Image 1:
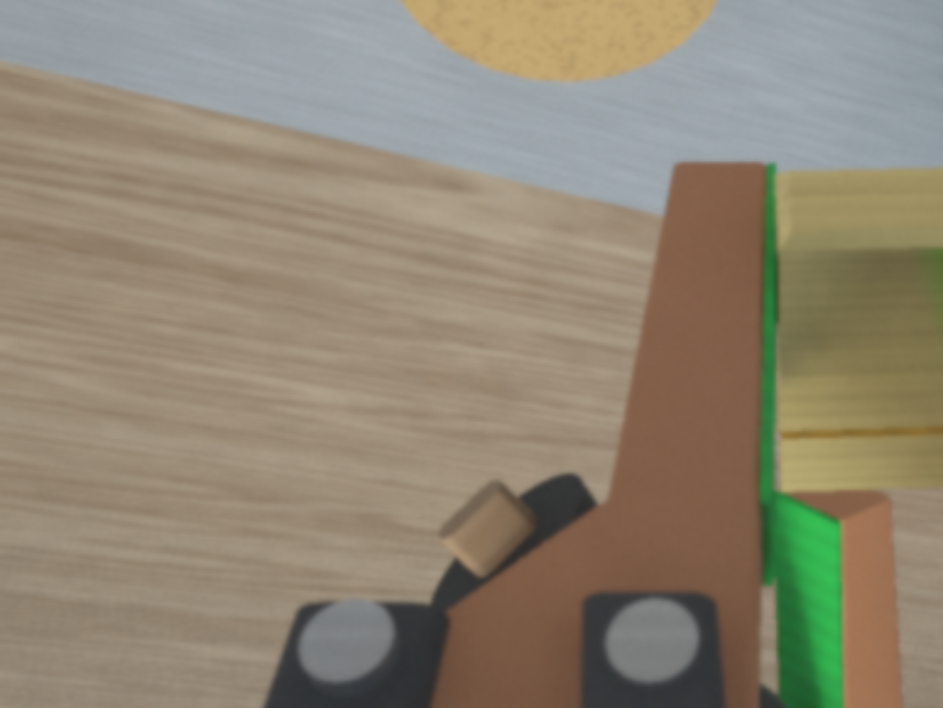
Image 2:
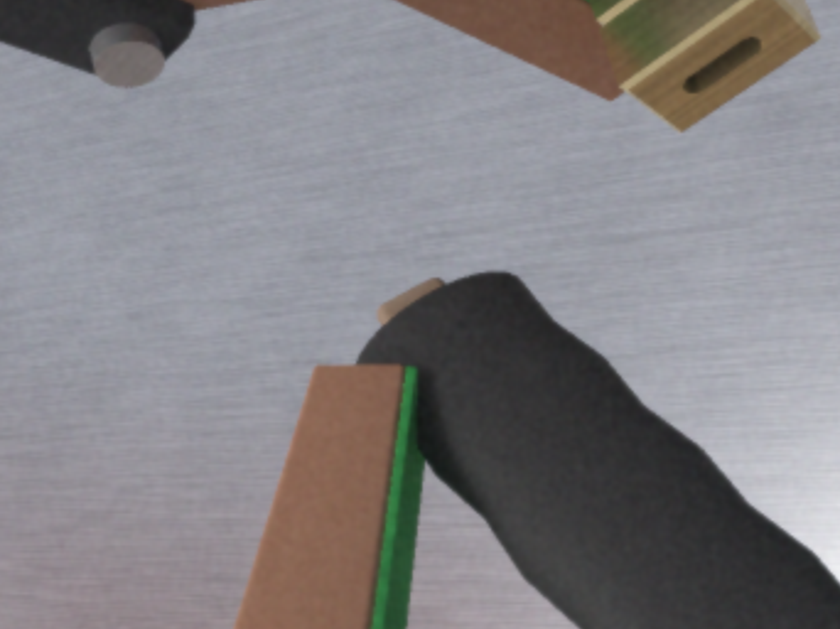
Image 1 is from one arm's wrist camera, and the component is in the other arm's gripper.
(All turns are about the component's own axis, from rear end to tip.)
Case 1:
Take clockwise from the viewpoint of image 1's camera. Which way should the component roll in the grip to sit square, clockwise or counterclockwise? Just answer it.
counterclockwise

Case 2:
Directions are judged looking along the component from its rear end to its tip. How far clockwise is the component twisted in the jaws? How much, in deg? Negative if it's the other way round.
-9

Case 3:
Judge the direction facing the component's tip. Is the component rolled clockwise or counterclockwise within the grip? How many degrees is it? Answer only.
clockwise, 9 degrees

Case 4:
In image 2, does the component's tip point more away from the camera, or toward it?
away

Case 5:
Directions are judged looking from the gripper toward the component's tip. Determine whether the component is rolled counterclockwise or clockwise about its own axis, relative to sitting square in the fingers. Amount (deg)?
counterclockwise, 9 degrees
